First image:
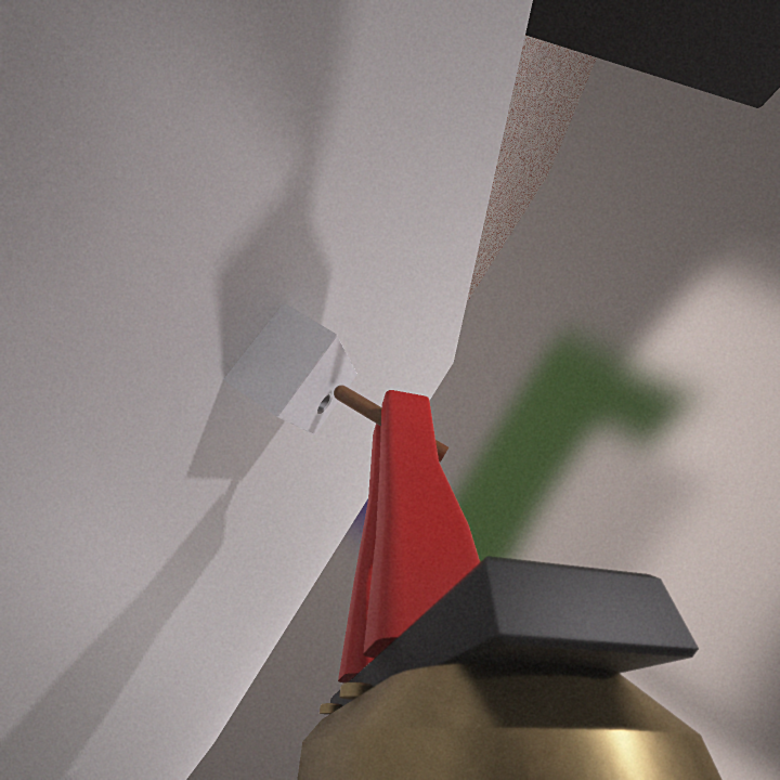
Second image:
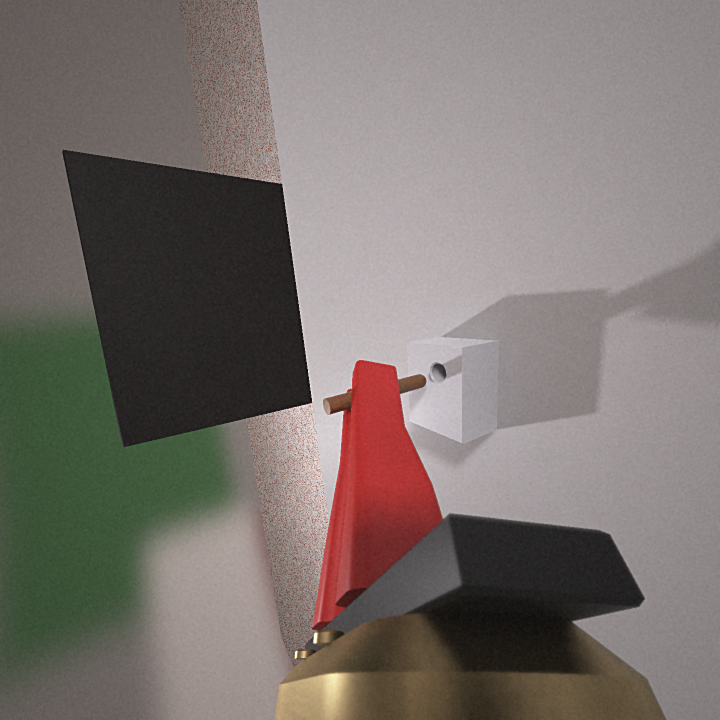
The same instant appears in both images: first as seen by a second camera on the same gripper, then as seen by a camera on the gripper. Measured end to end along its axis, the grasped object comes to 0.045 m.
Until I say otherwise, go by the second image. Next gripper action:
Shift the grasped object 1 mm toward the top of the picture and 7 mm toward the viewer. Then push it straight in.
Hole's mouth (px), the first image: (325, 403)
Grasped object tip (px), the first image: (335, 389)
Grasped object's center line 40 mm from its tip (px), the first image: (431, 447)
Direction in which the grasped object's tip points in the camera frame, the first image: [-0.84, -0.49, 0.23]
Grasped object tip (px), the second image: (424, 379)
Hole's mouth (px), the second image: (437, 372)
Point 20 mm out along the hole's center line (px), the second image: (398, 382)
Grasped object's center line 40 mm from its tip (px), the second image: (339, 403)
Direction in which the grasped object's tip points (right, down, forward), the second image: [0.85, -0.18, 0.49]
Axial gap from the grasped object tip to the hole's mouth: 1 mm
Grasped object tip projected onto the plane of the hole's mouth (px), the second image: (426, 379)
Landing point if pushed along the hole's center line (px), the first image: (332, 387)

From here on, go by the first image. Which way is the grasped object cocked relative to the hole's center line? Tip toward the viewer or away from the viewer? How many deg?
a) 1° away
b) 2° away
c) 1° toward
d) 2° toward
b
